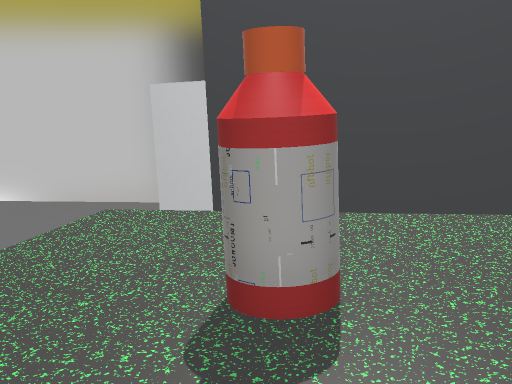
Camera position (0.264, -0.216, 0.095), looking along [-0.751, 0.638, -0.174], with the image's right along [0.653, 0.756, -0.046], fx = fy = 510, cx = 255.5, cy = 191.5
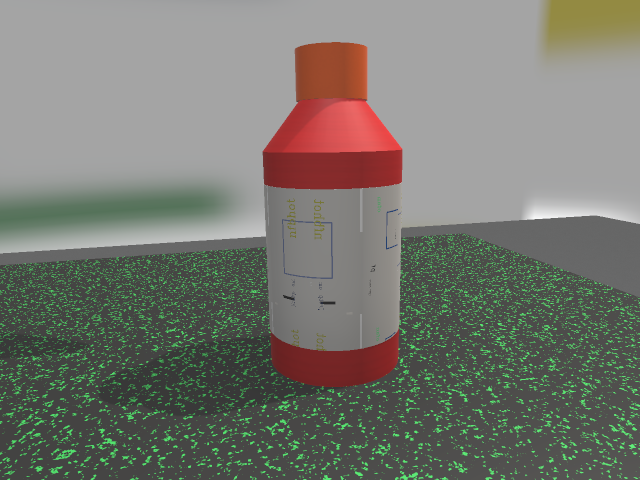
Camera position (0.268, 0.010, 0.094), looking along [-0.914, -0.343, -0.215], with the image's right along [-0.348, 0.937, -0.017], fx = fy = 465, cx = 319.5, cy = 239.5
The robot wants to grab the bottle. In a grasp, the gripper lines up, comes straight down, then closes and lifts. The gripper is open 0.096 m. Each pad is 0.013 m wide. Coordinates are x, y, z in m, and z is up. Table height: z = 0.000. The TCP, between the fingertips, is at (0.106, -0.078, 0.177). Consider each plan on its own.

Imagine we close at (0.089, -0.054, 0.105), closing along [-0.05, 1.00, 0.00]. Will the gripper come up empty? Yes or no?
No

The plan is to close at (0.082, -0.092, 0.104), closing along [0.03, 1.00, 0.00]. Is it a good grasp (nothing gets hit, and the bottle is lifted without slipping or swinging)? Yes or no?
No

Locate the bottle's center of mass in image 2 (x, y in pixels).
(333, 237)

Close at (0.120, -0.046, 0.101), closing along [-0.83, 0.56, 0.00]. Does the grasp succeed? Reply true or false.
false

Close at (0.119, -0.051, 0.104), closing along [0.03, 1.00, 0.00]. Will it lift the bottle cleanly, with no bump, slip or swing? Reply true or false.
false

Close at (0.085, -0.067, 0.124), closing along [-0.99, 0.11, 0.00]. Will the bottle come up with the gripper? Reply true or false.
false

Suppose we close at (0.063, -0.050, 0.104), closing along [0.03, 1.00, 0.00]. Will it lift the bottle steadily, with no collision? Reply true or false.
false

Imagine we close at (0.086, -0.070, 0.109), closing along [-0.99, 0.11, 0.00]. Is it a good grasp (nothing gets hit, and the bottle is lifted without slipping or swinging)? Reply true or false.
false
